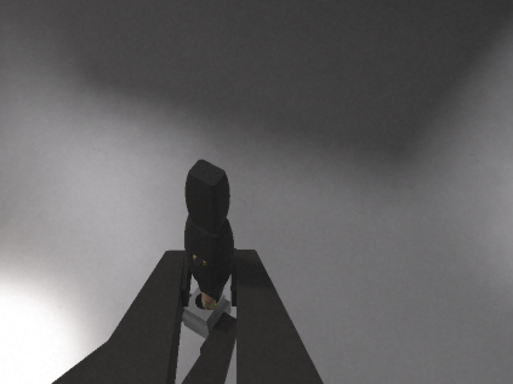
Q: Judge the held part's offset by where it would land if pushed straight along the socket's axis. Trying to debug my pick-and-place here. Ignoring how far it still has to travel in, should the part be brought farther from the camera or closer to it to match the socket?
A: Farther
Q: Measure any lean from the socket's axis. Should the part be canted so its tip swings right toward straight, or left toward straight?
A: Right
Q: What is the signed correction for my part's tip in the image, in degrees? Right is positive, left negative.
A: 3°
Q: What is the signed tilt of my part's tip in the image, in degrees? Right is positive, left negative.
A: -3°
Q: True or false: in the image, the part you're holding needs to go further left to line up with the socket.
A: True
